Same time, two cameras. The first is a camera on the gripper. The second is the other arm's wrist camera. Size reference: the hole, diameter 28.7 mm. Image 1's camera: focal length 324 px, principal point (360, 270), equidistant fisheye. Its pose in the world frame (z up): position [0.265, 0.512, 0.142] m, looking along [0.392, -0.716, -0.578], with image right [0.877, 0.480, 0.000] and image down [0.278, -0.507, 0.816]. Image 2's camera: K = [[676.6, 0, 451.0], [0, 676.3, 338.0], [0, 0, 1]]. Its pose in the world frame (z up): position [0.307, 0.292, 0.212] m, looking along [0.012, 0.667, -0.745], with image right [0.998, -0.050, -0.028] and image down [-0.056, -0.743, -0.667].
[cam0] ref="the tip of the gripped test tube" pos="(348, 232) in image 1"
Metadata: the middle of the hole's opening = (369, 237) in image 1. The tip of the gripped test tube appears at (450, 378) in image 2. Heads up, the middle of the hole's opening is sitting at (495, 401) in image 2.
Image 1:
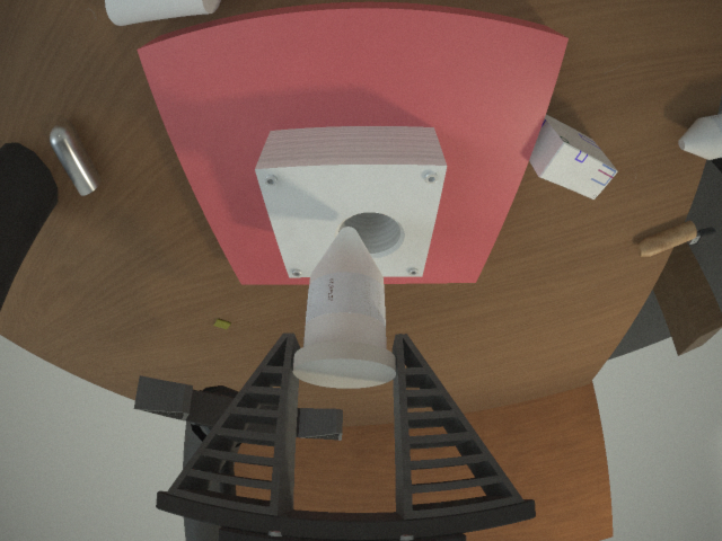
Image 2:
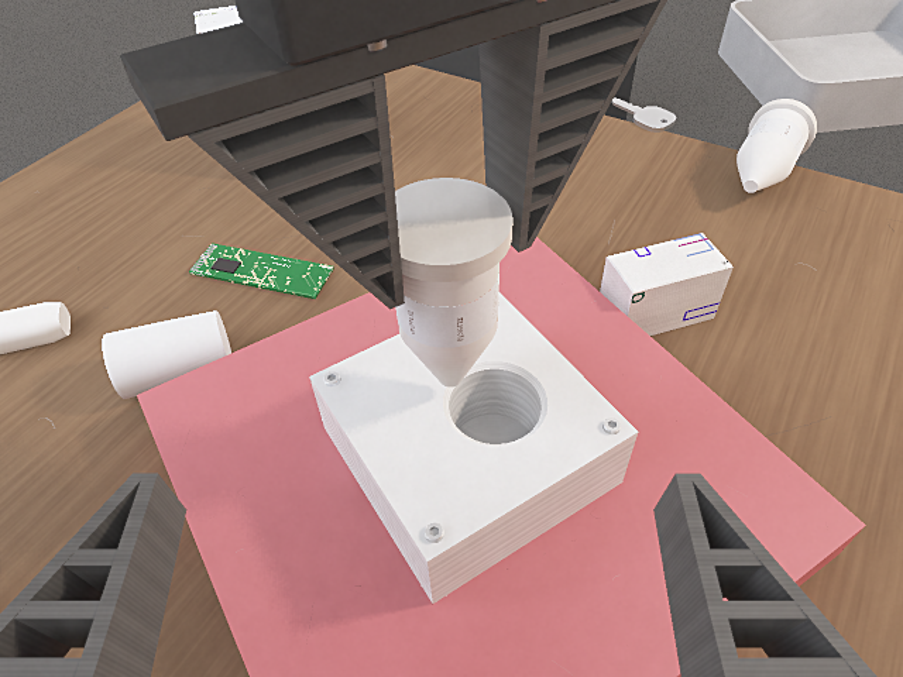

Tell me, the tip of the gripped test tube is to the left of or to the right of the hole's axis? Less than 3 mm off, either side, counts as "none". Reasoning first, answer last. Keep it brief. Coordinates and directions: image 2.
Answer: Tip at (450, 378), hole at (495, 401)
Gap along the axis ≈ 6.5 mm
Pushed straight in, it lands at (451, 391)
Its miss has a component of 43.8 px to the left
Scale that way ≈ 3.23 px/mm
Offset = 43.8 / 3.23 = 13.6 mm
=> Left

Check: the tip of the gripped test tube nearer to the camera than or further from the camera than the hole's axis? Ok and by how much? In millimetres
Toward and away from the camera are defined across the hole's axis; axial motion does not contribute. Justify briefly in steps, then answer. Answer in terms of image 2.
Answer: Image 2: tip at (450, 378), hole at (495, 401)
Image 1: tip at (348, 232), hole at (369, 237)
Let g be the gap along the axis, d the offset away from image 2's camera, and s the offset to the right in image 2
s ≈ -13.5 mm
In image 2 it looks 6.5 mm out along the axis: 0.6 g + 0.8 d + 0.04 s = 6.5
In image 1 it looks -2.3 mm out along the axis: 0.75 g - 0.54 d + 0.37 s = -2.3
Solving: g = 6.4 mm, d = 4.0 mm
=> 4.0 mm further

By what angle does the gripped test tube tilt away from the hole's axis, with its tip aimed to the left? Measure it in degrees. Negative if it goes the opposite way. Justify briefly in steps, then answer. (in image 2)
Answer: Tip at (450, 378)
50 mm back along its center line: (444, 253)
If it were straight, that would be at (444, 253)
The difference has a component of 0.0 px to the left
At about 4.0 px/mm, that's 0.0 / 4.0 = 0.0 mm
Its rear end leans asin(0.0 / 50) = 0° that way
=> 0
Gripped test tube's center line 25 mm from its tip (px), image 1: (346, 282)
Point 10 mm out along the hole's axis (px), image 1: (370, 254)
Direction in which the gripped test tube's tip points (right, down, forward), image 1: [0.00, -0.82, 0.58]
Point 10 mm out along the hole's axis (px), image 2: (495, 381)
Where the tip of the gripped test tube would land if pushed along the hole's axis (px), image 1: (348, 221)

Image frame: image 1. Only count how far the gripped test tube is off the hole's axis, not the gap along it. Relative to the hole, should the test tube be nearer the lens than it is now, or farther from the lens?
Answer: Farther

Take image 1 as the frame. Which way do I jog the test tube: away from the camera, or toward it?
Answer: away
